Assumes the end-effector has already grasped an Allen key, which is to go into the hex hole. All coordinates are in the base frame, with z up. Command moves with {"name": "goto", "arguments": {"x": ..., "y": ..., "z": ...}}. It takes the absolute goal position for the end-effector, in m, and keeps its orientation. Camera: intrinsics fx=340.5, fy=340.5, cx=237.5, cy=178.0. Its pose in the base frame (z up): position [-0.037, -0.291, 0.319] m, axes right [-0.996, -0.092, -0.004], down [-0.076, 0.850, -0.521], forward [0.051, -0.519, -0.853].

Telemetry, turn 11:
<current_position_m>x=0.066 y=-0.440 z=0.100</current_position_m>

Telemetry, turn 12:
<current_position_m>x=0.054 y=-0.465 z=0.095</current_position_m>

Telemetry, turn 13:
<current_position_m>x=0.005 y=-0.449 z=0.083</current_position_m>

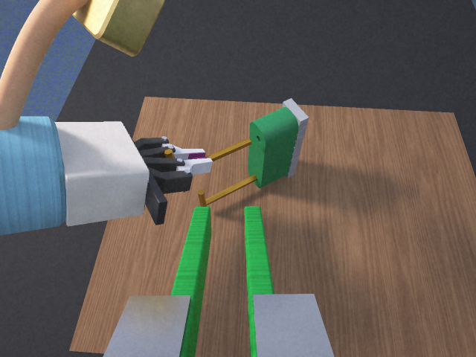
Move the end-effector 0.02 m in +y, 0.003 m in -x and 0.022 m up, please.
{"name": "goto", "arguments": {"x": 0.002, "y": -0.429, "z": 0.105}}
